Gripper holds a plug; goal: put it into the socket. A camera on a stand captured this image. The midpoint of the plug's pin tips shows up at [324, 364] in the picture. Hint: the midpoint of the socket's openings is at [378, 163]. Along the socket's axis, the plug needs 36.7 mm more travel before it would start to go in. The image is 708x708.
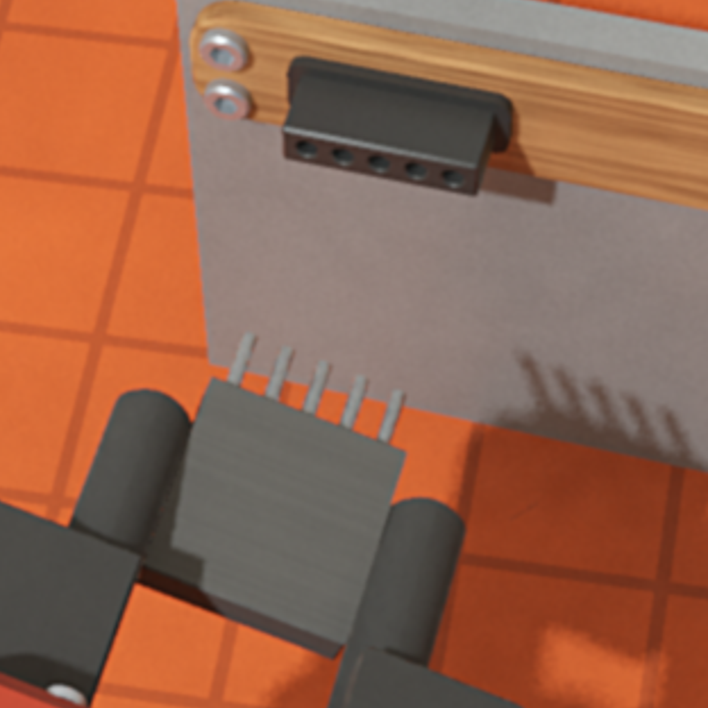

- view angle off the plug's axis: 62 deg
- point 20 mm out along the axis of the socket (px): [339, 279]
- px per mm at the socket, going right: 7.4
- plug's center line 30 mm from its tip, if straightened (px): [258, 559]
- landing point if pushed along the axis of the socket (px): [398, 146]

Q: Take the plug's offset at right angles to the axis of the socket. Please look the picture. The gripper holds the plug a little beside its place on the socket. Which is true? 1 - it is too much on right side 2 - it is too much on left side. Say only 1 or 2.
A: 1

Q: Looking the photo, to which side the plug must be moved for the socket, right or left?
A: Left

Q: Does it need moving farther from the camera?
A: Yes.

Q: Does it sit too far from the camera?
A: No.

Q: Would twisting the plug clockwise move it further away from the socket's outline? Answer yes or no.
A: Yes

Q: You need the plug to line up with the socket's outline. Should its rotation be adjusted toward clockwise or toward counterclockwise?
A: It should be adjusted toward counterclockwise.

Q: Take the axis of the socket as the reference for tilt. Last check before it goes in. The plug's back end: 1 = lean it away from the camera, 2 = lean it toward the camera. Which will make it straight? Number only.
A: 2

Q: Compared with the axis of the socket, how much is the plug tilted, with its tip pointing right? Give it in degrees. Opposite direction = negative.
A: 0
